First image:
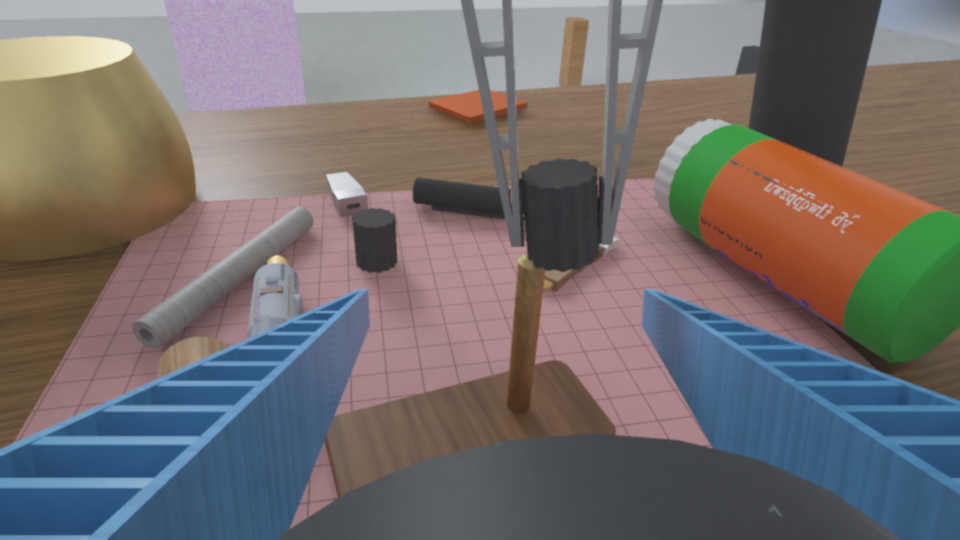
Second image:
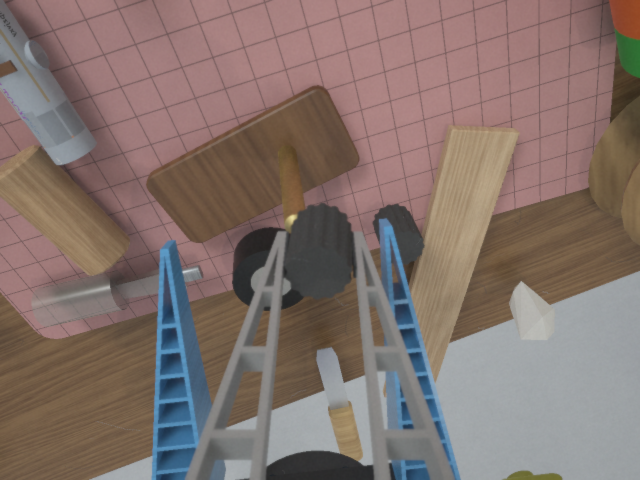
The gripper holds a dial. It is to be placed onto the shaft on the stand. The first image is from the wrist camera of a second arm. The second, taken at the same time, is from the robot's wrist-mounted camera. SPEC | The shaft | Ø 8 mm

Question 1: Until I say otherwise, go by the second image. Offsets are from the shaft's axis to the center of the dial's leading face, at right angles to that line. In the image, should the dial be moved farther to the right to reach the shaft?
No
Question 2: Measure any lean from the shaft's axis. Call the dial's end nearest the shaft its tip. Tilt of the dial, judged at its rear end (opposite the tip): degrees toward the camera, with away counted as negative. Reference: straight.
1.6°
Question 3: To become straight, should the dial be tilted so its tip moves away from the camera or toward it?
It should be tilted so its tip moves toward the camera.
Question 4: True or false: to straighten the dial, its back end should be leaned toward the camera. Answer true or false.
false
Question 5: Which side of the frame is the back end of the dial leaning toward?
Left
